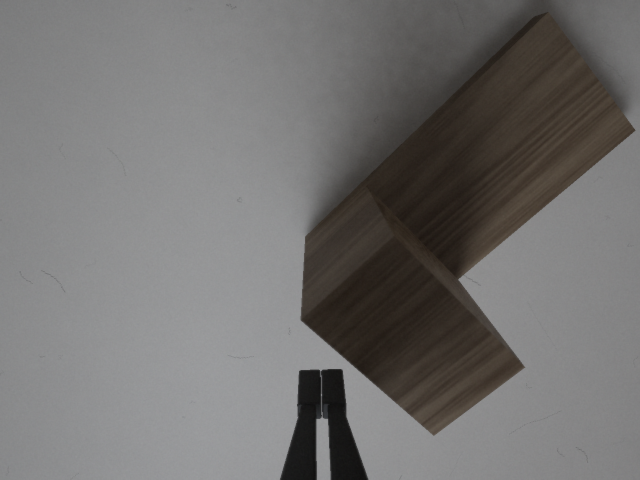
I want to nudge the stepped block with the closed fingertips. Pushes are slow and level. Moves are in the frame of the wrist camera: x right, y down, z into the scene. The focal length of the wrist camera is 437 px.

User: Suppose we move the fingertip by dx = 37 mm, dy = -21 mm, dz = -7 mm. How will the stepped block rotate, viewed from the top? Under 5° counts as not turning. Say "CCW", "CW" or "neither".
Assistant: CCW

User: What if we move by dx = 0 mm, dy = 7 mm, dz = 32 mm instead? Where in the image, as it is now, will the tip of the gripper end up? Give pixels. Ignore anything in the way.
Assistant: (320, 369)

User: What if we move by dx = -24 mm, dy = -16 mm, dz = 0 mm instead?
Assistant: (256, 335)

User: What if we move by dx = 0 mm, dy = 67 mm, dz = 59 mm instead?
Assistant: (320, 471)
